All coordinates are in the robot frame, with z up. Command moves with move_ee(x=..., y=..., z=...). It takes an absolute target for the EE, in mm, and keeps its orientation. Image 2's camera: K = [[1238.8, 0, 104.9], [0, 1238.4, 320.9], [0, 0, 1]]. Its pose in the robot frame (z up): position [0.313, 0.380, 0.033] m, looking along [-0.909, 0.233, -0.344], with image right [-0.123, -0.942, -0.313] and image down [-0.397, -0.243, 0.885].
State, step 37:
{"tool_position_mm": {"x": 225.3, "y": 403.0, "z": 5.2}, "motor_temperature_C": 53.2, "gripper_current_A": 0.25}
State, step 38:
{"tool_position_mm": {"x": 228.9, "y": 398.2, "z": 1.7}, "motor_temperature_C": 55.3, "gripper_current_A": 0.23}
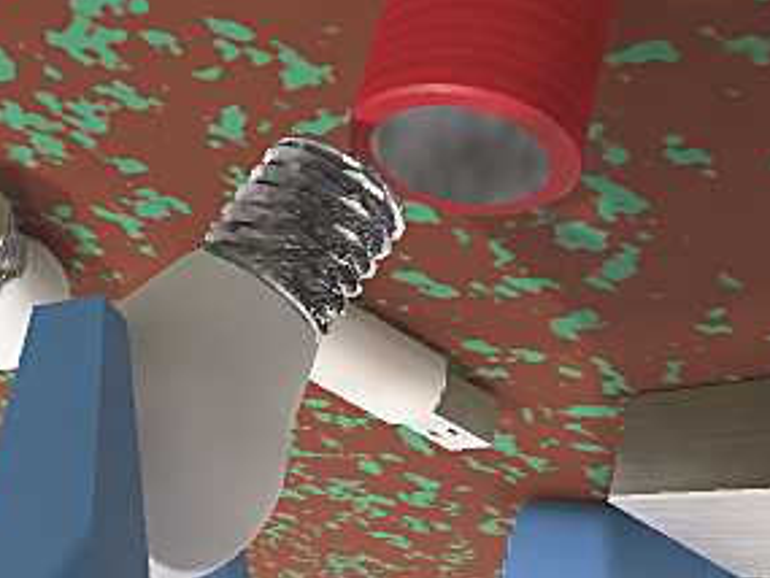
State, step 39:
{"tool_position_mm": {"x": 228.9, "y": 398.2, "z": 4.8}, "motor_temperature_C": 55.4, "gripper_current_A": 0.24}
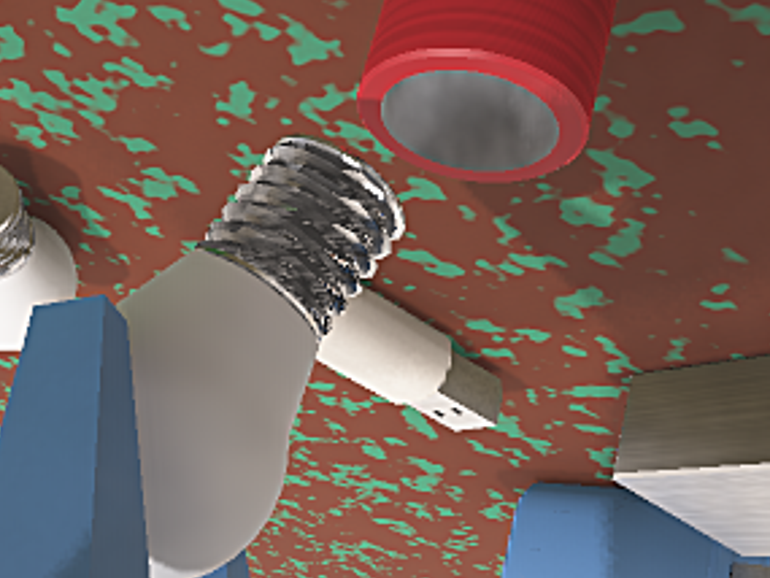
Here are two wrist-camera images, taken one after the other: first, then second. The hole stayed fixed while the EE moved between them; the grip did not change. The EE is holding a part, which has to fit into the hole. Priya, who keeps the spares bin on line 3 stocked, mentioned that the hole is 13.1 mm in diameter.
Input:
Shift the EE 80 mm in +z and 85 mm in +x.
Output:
move_ee(x=313.9, y=398.2, z=84.8)

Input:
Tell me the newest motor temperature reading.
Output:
55.4 C

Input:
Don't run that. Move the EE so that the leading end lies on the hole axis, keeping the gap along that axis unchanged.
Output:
move_ee(x=230.4, y=390.3, z=4.8)
